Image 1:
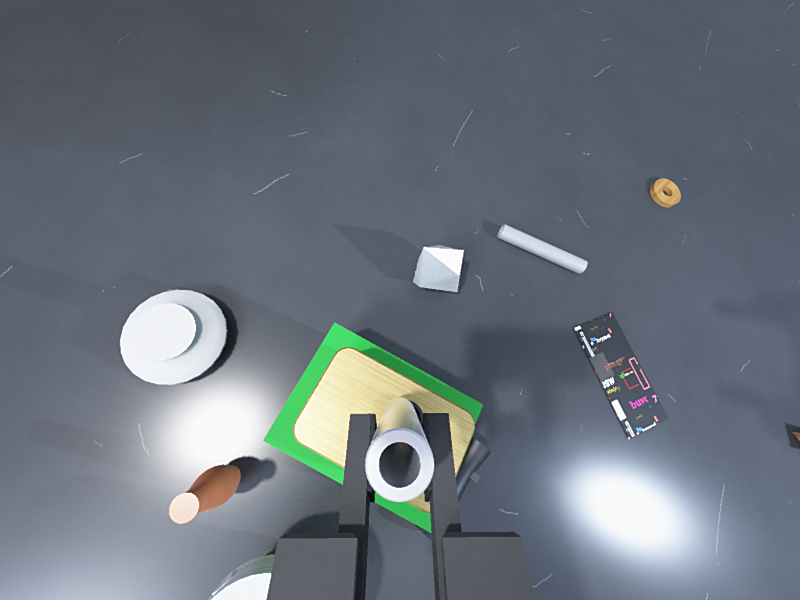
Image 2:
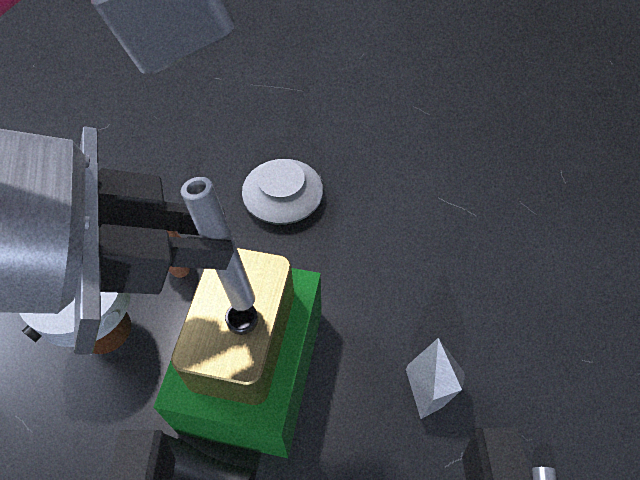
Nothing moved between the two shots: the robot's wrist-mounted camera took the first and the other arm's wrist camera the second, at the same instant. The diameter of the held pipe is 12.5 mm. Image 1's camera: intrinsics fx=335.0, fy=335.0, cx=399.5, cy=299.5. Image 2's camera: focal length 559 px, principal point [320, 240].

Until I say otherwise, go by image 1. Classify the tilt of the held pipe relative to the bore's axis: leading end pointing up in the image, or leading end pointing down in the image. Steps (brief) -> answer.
Leading end at [399, 413]
50 mm back along its center line: [399, 436]
If it were straight, that would be at [429, 421]
The difference has a component of 15.5 px down in the image
At about 4.09 px/mm, that's 15.5 / 4.09 = 3.8 mm
Its rear end leans asin(3.8 / 50) = 4° that way, so its leading end points up in the image
Answer: up
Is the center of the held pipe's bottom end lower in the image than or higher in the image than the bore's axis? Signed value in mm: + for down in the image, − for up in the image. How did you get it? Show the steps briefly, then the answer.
Leading end at [399, 413], bore at [405, 419]
Gap along the axis ≈ 8.3 mm
Pushed straight in, it lands at [396, 412]
Its miss has a component of 7.1 px up in the image
Scale that way ≈ 2.47 px/mm
Offset = 7.1 / 2.47 = 2.9 mm
Answer: -2.9
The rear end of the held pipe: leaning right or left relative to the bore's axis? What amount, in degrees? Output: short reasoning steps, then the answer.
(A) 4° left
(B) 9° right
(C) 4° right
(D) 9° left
Leading end at [399, 413]
50 mm back along its center line: [399, 436]
If it were straight, that would be at [429, 421]
The difference has a component of 29.6 px left
At about 3.76 px/mm, that's 29.6 / 3.76 = 7.9 mm
Its rear end leans asin(7.9 / 50) = 9° that way, so its leading end points right
Answer: D
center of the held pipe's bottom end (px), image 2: [242, 299]
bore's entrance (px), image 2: [241, 315]
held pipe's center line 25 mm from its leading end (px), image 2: [230, 268]
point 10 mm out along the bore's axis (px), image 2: [238, 307]
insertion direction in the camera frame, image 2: [0.01, 0.54, 0.84]
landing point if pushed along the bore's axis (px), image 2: [245, 307]
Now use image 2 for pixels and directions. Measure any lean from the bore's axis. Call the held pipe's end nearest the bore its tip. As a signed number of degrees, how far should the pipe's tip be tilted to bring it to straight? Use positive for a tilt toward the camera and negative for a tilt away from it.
-9°
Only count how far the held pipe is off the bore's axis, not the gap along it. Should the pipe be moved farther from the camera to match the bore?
No
